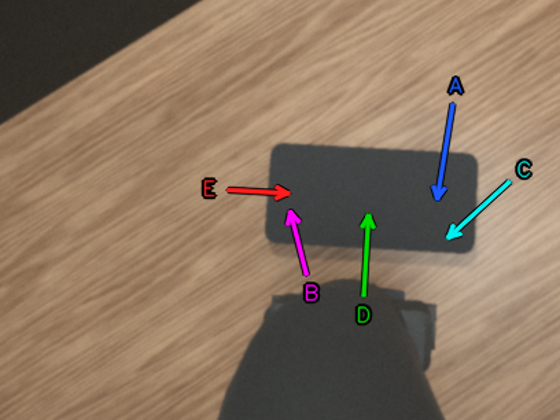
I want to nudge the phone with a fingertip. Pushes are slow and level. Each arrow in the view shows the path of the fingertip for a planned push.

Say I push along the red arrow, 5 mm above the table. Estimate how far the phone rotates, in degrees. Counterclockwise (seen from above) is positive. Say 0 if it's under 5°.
0
